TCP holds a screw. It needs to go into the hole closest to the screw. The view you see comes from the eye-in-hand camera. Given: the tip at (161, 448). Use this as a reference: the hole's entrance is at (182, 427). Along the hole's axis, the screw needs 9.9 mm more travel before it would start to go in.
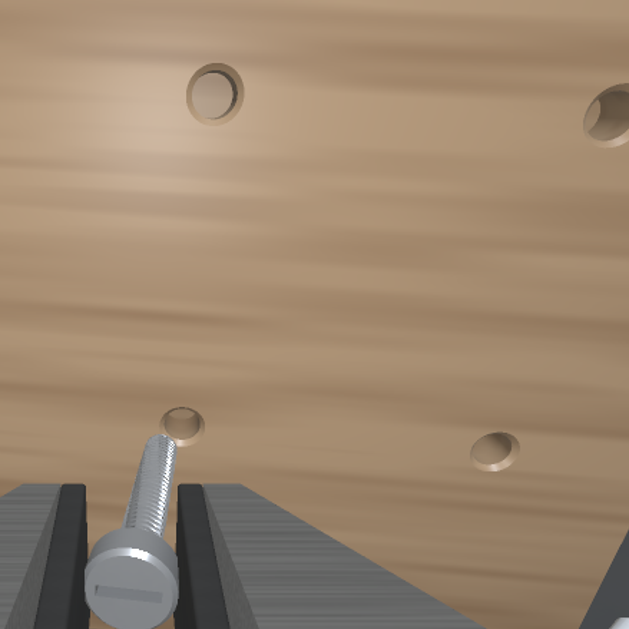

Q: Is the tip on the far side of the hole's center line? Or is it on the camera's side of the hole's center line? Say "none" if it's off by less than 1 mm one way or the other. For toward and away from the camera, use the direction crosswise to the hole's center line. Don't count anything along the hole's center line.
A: camera's side

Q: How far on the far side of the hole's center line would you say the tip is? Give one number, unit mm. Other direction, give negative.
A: -2.3

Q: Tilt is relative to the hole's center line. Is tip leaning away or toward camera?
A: away

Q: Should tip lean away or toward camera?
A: toward

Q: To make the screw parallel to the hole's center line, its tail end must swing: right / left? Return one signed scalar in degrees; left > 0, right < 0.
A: -4

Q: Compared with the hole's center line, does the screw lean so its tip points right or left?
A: right
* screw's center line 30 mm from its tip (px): (131, 581)
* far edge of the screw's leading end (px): (160, 463)
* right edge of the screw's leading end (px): (177, 449)
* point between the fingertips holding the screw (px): (131, 550)
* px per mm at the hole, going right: 6.0
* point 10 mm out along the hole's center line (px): (183, 462)
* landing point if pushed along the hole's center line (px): (162, 414)
